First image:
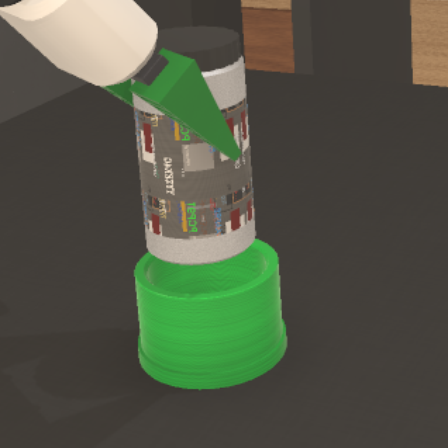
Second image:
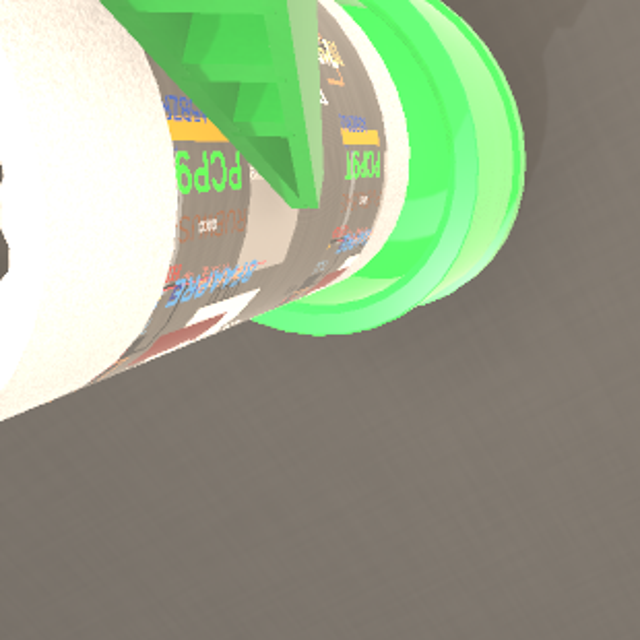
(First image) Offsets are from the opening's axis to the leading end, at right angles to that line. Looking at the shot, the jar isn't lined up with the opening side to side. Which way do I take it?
Right
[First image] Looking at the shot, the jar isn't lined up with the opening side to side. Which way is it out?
Left
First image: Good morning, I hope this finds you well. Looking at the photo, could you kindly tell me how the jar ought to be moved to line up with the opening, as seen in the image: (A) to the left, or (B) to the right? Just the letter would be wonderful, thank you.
B
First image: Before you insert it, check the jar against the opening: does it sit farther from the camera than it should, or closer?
Closer
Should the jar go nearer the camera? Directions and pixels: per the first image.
No
